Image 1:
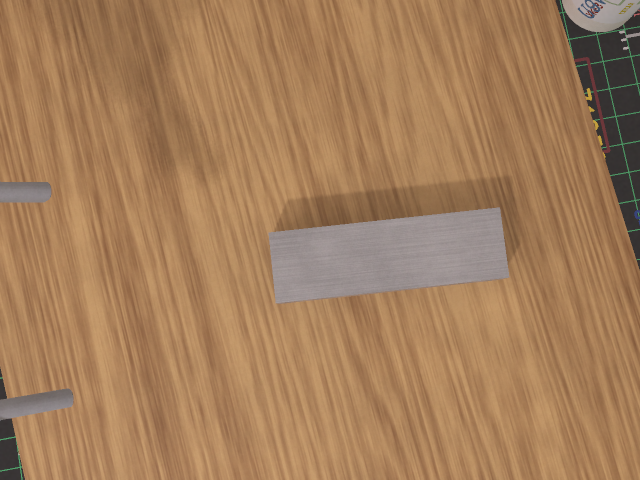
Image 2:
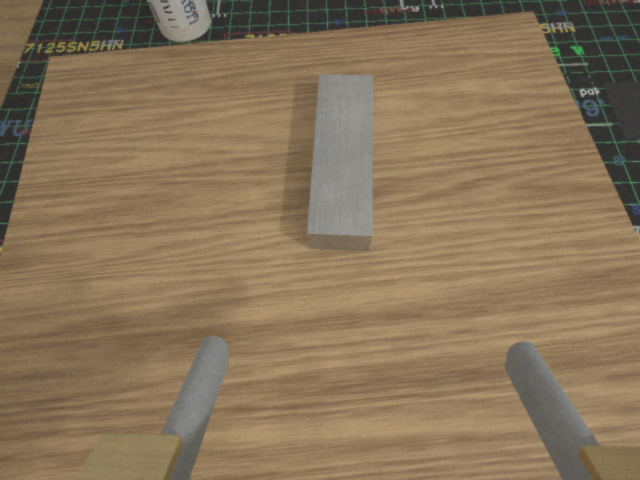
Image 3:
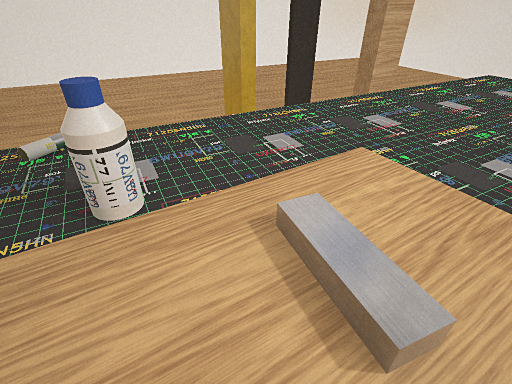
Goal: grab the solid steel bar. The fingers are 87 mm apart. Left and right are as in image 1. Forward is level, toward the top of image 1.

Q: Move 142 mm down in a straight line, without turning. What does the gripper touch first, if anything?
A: The table
